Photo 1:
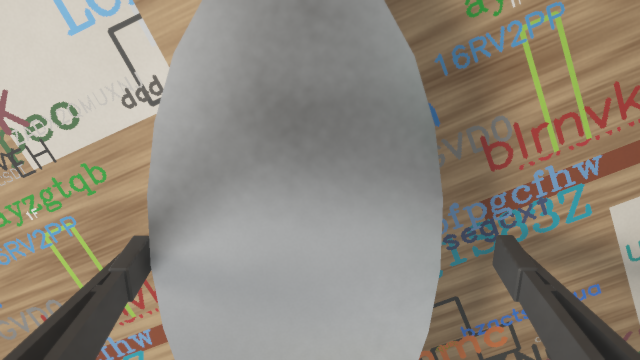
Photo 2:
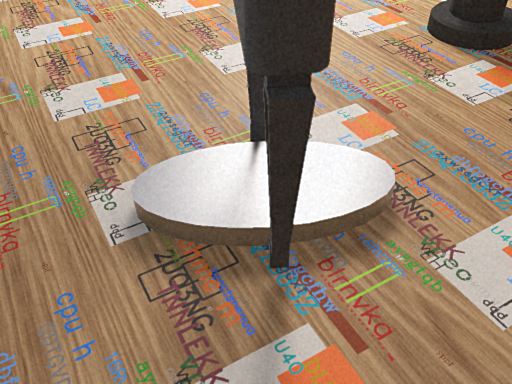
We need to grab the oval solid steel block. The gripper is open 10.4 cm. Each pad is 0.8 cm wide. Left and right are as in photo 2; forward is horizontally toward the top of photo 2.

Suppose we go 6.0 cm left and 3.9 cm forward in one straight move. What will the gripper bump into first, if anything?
The oval solid steel block
